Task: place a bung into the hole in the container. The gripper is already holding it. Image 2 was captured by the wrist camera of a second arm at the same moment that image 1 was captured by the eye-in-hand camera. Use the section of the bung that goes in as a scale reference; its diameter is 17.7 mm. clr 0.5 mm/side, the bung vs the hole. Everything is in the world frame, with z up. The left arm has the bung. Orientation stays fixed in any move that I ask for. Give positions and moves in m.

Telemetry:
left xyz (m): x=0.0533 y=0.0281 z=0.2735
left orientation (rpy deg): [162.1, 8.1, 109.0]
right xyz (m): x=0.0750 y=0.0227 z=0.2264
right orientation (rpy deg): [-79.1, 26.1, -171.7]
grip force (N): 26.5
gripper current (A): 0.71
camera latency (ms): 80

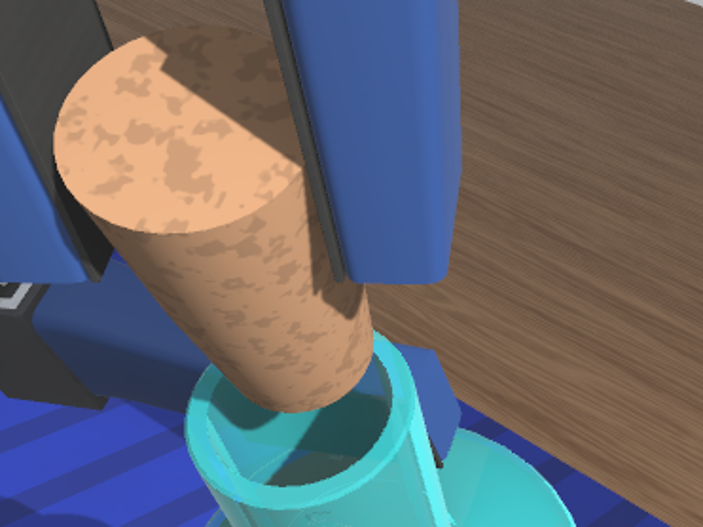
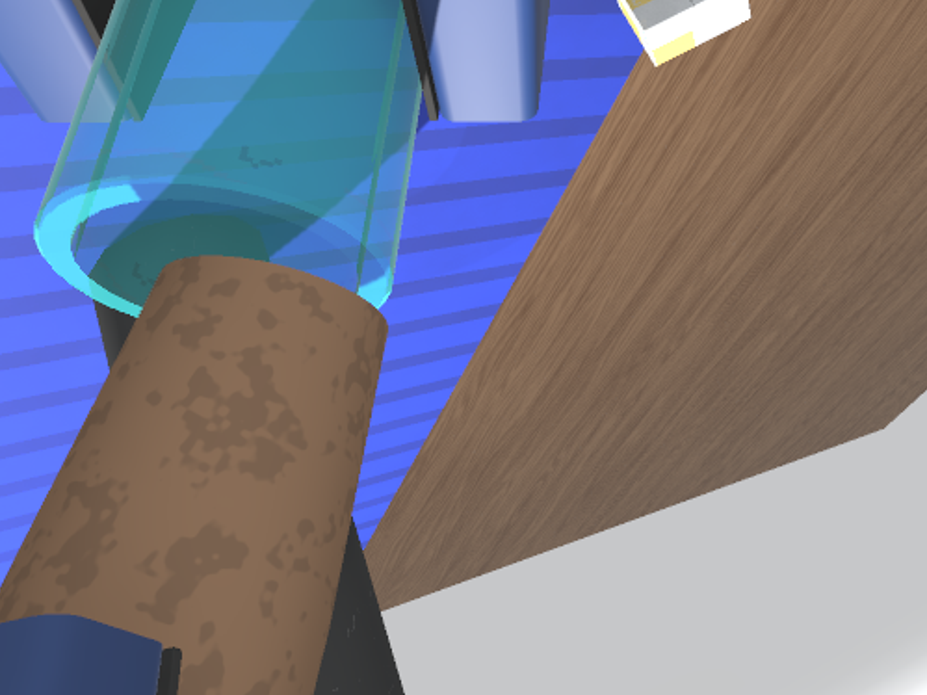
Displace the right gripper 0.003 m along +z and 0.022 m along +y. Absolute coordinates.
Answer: x=0.0750 y=0.0447 z=0.2294
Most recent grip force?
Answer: 26.5 N
